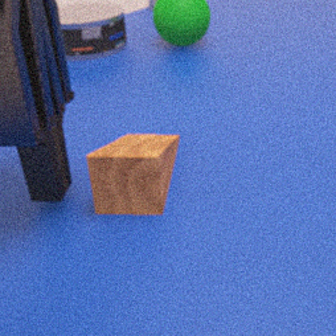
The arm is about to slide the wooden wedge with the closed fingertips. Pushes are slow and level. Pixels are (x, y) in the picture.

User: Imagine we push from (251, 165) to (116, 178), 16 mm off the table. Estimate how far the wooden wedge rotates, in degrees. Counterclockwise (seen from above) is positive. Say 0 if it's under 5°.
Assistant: -36
